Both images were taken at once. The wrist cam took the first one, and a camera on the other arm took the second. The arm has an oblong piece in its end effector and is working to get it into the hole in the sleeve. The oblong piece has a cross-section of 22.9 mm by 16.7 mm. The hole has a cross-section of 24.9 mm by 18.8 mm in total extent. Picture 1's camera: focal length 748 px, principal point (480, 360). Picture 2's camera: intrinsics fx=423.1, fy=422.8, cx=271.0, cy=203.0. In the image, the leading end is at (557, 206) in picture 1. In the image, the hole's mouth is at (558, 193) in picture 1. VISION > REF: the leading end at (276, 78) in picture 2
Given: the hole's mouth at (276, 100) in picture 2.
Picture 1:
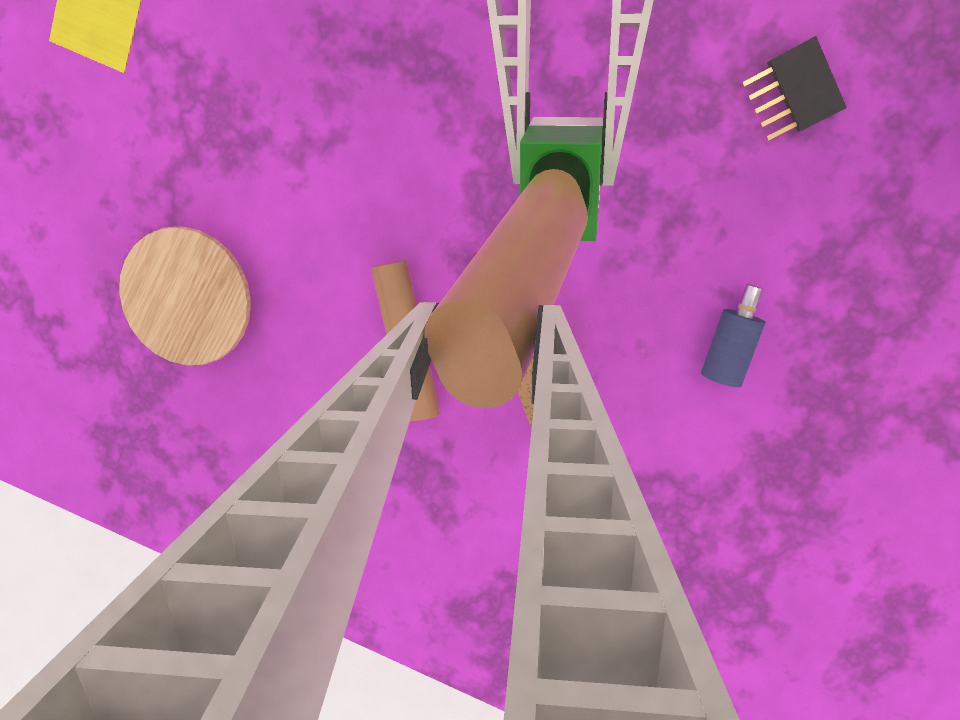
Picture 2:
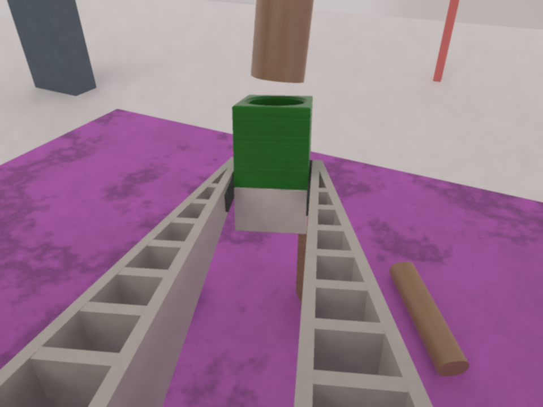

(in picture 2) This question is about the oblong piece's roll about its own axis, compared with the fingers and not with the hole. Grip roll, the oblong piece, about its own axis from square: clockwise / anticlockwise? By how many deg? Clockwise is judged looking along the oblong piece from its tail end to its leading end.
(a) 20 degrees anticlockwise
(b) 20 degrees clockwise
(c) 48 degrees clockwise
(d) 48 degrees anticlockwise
a

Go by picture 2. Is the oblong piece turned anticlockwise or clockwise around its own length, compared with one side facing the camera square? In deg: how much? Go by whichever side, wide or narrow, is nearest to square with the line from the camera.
Anticlockwise, 15 degrees

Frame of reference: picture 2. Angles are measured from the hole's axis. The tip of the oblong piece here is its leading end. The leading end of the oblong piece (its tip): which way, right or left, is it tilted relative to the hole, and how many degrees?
Left, 5°

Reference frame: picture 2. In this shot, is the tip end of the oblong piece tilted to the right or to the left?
It's tilted to the left.

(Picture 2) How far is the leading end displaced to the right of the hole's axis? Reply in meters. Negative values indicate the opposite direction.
+0.0002

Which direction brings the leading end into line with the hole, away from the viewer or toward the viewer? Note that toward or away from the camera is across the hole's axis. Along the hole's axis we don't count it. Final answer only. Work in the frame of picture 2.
Toward

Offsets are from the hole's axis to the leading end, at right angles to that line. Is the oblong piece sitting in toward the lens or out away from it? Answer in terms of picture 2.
out

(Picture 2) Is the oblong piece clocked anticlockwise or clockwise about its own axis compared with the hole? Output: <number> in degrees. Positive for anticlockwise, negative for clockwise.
+21
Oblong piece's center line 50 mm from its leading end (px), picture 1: (524, 263)
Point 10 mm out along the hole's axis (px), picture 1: (556, 202)
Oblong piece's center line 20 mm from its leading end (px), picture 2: (282, 14)
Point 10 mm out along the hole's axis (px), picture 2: (276, 69)
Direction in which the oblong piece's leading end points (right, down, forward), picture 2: [-0.09, 0.93, 0.37]
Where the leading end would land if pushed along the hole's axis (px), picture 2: (276, 99)
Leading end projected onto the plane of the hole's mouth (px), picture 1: (558, 200)
